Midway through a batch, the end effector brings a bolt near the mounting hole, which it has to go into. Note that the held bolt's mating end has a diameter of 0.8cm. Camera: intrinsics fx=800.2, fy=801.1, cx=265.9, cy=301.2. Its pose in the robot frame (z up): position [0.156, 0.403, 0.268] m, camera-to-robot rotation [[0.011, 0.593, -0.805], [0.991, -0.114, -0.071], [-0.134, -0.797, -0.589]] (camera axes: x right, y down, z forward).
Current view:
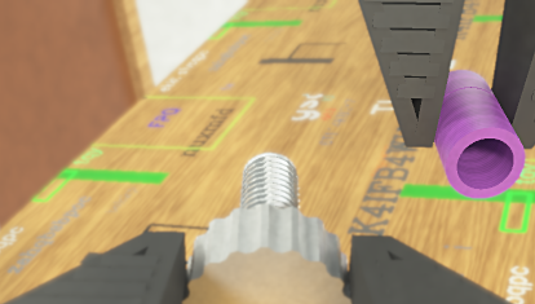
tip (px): (270, 175)
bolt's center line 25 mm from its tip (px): (267, 293)
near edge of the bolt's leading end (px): (262, 152)
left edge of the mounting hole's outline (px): (457, 171)
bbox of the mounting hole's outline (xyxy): [456, 138, 513, 189]
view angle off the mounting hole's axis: 29.9 degrees
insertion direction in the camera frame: [0.01, -0.59, 0.81]
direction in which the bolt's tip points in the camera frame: [0.02, -0.67, 0.75]
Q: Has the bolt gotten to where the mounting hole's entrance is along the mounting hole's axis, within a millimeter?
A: no
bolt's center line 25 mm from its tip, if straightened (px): (268, 277)
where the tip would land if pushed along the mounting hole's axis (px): (270, 145)
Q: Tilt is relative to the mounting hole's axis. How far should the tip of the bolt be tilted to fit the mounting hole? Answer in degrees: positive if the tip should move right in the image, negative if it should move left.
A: -1.8°
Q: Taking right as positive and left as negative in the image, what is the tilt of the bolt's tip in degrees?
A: 1.8°
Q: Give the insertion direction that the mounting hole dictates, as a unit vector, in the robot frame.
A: [-1.00, 0.02, 0.00]
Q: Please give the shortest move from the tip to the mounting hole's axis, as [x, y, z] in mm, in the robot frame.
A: [0.7, 31.7, -7.1]
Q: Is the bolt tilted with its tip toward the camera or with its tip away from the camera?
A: It's tilted 5.1° with its tip toward the camera.
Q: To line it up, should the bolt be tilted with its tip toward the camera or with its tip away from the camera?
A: Tilt it 5.1° with its tip away from the camera.
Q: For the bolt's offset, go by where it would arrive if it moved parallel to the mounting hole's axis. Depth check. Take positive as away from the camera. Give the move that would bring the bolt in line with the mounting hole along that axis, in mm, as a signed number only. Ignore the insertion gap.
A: +11.8
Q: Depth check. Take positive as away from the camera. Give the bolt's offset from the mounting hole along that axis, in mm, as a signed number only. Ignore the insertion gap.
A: -11.8
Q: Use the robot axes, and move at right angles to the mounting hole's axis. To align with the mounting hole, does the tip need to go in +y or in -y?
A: +y
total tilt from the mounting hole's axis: 5.4 degrees
